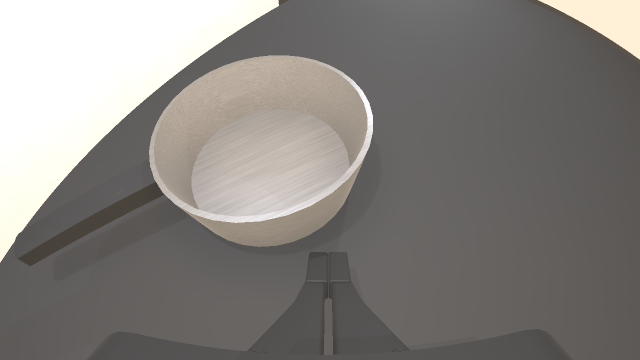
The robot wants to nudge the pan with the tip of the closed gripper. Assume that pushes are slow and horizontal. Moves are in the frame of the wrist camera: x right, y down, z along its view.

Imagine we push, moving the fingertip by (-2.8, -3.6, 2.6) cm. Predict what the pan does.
It slides along with almost no turn.

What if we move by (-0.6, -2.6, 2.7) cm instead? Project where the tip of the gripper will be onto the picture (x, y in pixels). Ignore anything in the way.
(316, 207)

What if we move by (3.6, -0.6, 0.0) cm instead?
(396, 248)

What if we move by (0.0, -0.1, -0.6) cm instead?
(328, 260)
